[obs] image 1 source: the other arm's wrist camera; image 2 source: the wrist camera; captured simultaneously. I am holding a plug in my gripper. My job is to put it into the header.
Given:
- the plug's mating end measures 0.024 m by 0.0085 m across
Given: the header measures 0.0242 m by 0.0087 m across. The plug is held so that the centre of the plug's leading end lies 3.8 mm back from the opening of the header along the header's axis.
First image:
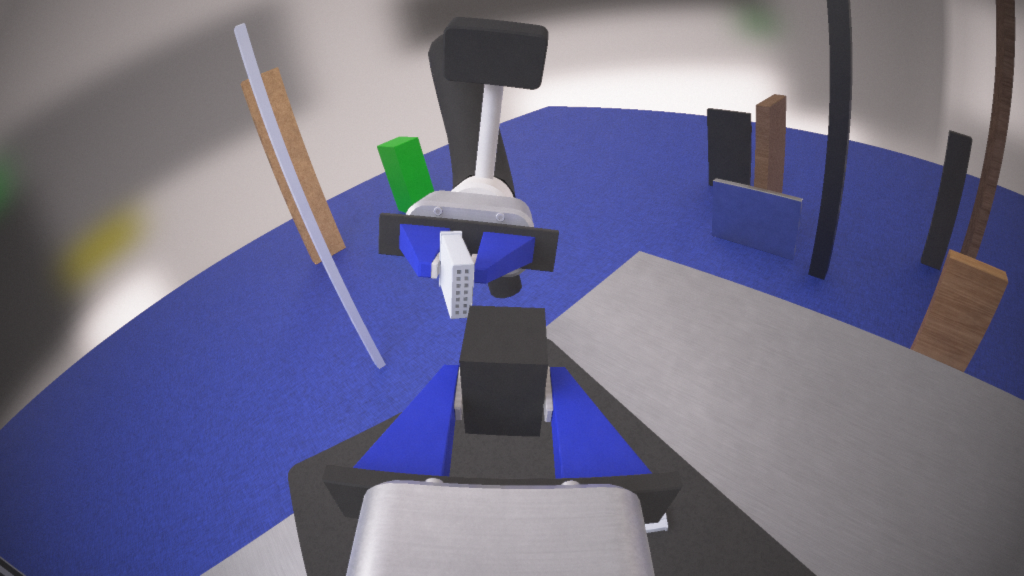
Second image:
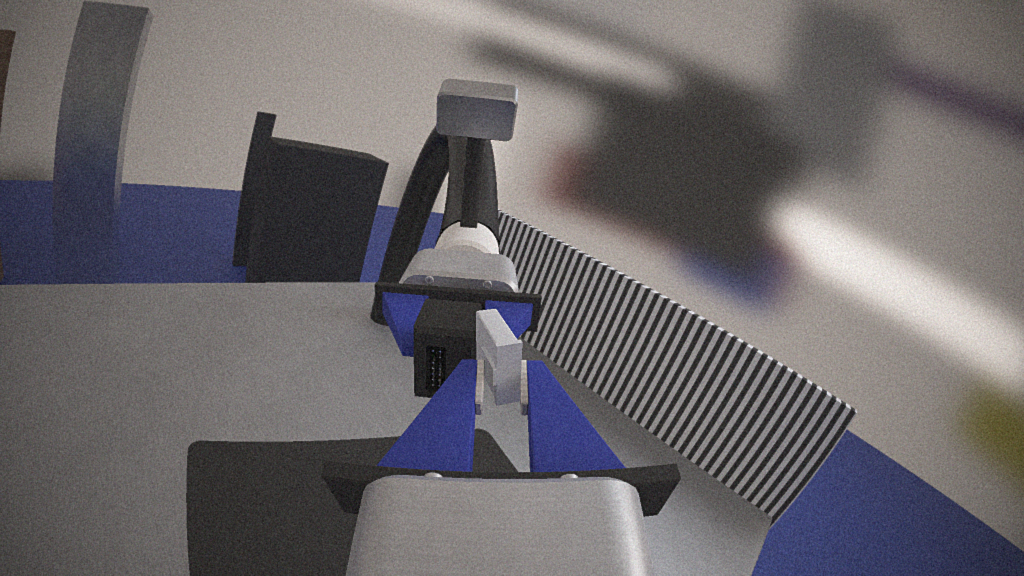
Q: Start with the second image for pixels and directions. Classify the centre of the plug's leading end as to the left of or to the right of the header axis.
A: Right

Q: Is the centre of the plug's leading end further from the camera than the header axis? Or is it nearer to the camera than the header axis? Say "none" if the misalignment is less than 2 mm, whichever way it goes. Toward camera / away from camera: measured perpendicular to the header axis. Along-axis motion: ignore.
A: Nearer

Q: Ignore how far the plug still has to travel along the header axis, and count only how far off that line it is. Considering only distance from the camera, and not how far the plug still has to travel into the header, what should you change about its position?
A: Move it farther from the camera

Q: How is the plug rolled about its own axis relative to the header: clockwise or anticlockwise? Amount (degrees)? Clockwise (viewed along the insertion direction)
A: Anticlockwise, 4.7 deg

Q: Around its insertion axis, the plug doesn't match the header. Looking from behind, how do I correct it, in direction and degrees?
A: Clockwise by 4.7°
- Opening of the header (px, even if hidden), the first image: (515, 344)
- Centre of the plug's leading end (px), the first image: (462, 292)
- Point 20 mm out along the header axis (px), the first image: (516, 314)
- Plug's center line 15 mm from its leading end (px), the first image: (455, 273)
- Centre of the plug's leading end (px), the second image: (486, 335)
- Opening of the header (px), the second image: (435, 370)
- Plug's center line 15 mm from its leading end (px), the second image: (497, 355)
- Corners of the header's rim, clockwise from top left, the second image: (426, 345), (446, 347), (445, 393), (426, 391)
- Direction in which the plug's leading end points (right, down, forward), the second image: [-0.33, -0.39, 0.86]
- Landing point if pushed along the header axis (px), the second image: (486, 331)
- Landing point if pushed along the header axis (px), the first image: (460, 298)
